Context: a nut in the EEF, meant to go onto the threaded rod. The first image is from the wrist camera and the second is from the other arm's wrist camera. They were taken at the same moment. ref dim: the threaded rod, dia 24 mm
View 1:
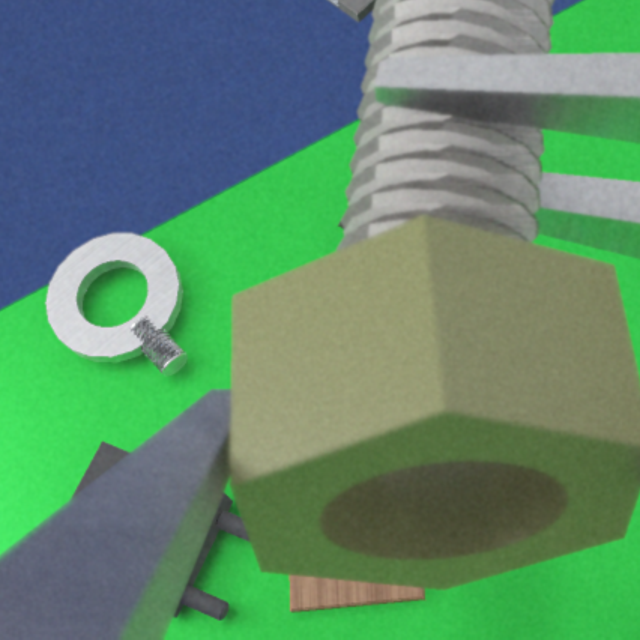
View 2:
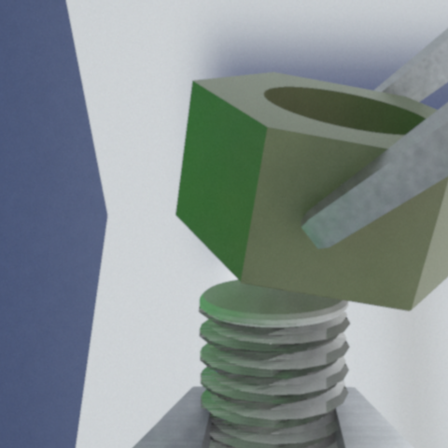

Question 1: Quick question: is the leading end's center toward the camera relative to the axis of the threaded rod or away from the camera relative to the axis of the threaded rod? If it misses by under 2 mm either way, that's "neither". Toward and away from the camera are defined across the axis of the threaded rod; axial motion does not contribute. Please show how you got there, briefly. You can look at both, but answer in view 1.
View 1: leading end at (425, 334), threaded rod at (434, 289)
View 2: leading end at (320, 241), threaded rod at (274, 293)
Let g be the gap along the axis, d the offset away from view 1's camera, and s the offset to the right in view 1
s ≈ -0.4 mm
In view 1 it looks 4.9 mm out along the axis: 0.92 g + 0.39 d = 4.9
In view 2 it looks 7.0 mm across the axis (right is positive): -1.0 d - 0.05 s = 7.0
Solving: g = 8.3 mm, d = -7.0 mm
Answer: Toward
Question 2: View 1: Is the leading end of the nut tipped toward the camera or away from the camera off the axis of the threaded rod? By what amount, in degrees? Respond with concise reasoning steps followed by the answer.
If it were straight, the nut would be seen about 70° from end-on
It's seen about 60° from end-on
Its tail end leans 70 - 60 = 10° toward the camera, so its leading end points away from the camera
Answer: Away, 10°
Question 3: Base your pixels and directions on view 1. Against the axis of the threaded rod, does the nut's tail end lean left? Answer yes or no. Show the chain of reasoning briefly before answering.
Leading end at (425, 334)
20 mm back along its center line: (444, 510)
If it were straight, that would be at (405, 520)
The difference has a component of 36.6 px right
At about 10.09 px/mm, that's 36.6 / 10.09 = 3.6 mm
Its tail end leans asin(3.6 / 20) = 10° that way, so its leading end points left
Answer: No
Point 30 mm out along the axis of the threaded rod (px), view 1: (405, 551)
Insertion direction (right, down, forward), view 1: [0.10, -0.89, 0.45]
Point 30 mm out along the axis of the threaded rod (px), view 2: (274, 93)
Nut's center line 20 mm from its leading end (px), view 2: (348, 111)
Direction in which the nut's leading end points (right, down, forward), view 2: [-0.18, 0.90, 0.41]
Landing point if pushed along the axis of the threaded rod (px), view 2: (319, 293)
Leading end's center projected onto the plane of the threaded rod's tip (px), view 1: (433, 264)
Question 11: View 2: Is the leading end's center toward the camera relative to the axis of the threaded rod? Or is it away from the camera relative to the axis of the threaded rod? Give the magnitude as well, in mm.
Away, 0.2 mm
